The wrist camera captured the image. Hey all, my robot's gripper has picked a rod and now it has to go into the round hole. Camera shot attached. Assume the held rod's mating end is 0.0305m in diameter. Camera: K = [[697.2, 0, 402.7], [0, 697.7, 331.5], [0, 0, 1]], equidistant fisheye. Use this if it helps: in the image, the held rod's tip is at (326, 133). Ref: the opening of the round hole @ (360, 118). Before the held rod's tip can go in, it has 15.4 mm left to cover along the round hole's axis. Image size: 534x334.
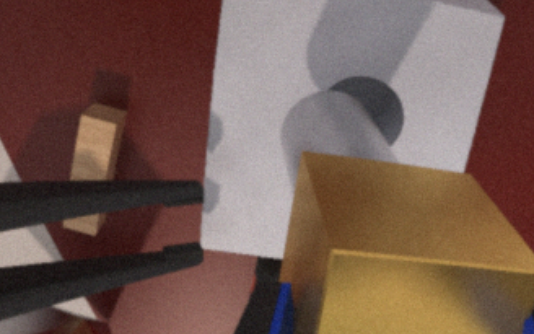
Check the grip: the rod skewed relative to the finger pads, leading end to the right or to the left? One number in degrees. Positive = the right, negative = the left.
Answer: -13
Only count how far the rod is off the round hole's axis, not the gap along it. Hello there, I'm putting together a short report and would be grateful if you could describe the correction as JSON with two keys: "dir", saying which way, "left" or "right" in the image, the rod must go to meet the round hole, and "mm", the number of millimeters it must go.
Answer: {"dir": "right", "mm": 11.2}
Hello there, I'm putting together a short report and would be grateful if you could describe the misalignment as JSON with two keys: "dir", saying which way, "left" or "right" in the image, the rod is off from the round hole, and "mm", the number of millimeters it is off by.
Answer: {"dir": "left", "mm": 11.2}
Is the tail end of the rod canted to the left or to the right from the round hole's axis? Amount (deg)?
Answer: right, 10°
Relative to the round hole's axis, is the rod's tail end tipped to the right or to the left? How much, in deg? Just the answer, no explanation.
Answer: right, 10°
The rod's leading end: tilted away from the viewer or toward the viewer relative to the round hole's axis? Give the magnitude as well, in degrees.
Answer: away, 1°
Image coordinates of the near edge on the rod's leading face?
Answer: (327, 95)
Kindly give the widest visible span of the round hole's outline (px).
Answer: 88 px
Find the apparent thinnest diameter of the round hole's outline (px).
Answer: 81 px
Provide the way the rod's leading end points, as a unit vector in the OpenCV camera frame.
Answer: [-0.23, -0.57, 0.79]
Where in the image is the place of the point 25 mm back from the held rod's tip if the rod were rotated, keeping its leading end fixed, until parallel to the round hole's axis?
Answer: (323, 162)
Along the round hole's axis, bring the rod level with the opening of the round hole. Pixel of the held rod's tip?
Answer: (327, 118)
